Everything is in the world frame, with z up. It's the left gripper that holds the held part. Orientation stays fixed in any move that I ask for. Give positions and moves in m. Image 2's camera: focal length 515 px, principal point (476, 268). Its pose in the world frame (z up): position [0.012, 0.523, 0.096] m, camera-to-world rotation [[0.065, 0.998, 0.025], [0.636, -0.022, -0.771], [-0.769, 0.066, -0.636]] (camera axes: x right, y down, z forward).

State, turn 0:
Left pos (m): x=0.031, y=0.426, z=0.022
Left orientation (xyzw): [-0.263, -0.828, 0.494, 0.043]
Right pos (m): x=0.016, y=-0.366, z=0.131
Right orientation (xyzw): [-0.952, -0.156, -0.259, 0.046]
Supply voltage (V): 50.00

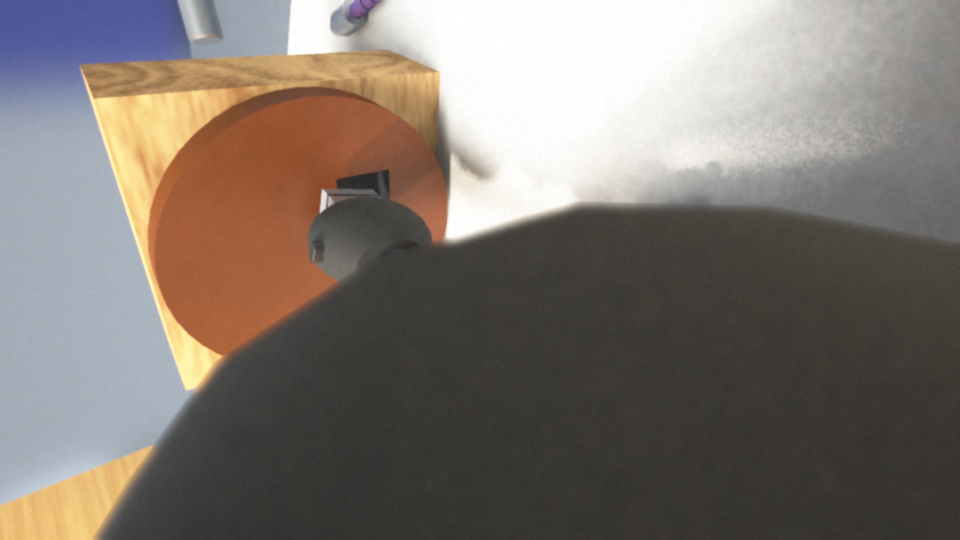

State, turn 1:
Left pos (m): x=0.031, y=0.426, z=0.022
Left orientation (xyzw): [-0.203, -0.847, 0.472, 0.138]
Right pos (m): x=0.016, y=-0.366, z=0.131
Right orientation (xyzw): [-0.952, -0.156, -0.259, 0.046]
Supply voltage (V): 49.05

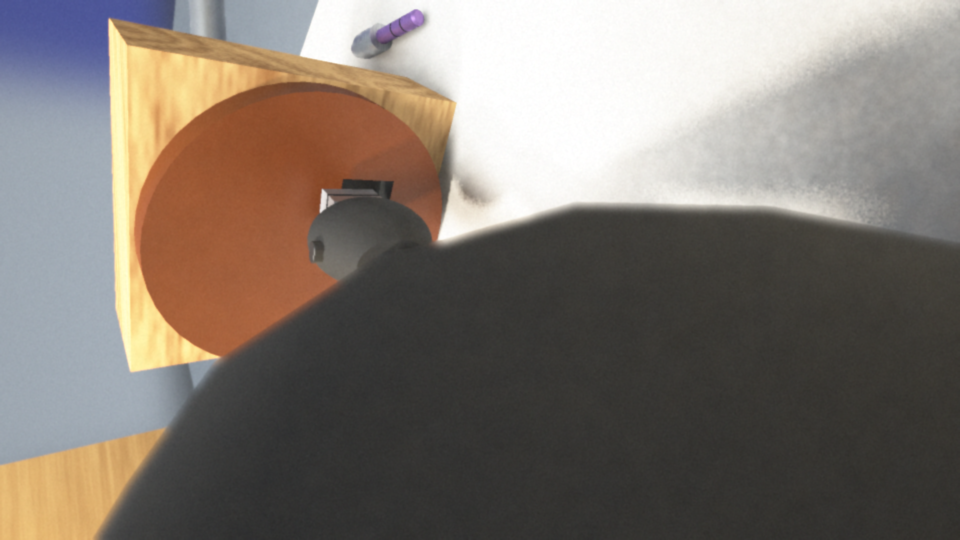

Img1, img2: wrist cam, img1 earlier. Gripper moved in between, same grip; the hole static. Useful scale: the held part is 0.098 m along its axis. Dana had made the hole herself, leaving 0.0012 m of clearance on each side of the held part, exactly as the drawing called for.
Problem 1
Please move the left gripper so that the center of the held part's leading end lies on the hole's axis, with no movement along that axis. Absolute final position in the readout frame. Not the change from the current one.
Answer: x=0.031, y=0.426, z=0.012
